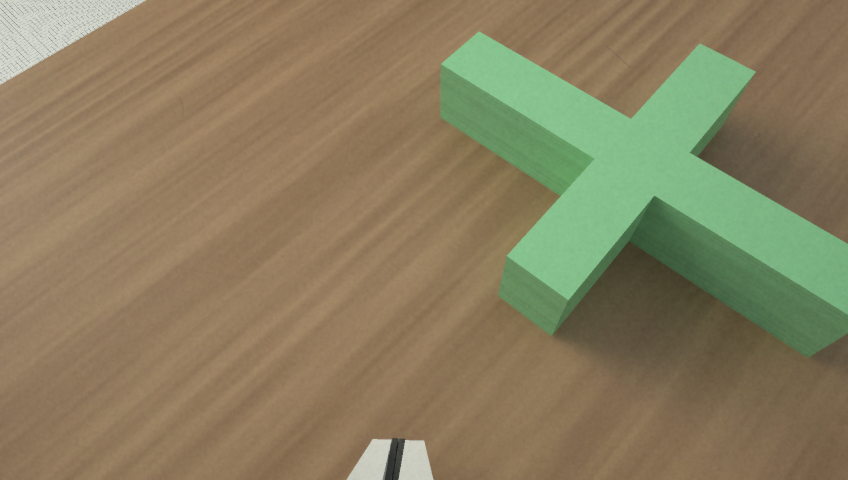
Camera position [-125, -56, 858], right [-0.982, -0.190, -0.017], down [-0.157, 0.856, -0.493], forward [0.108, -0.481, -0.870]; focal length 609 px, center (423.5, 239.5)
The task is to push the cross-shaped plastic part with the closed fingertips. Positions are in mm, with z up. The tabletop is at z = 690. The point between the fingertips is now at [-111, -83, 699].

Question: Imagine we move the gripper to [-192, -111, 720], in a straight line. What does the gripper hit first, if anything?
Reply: Nothing
